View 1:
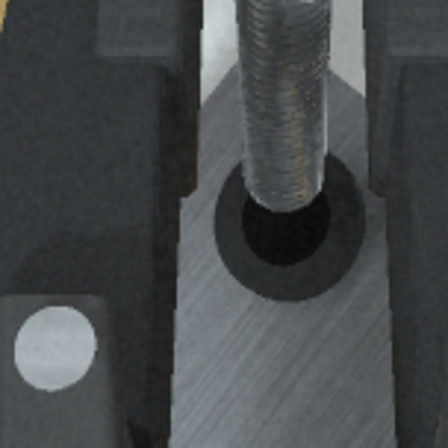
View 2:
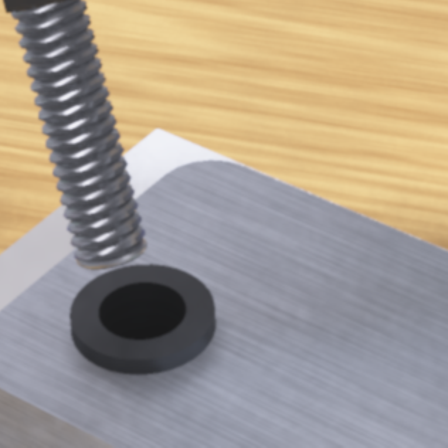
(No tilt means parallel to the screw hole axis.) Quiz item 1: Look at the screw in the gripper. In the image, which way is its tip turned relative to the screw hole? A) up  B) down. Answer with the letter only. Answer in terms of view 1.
B
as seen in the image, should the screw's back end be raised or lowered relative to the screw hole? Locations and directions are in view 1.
it should be lowered.
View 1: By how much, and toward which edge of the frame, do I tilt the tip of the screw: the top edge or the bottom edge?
9° toward the top edge
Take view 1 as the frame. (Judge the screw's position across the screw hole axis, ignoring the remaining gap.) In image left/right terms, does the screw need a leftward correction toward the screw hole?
Yes
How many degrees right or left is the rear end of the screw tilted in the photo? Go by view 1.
18° right.
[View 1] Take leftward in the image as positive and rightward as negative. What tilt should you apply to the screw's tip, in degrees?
-18°
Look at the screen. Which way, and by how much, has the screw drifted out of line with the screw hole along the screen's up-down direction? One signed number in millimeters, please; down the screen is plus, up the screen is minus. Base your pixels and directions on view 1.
-2.7 mm
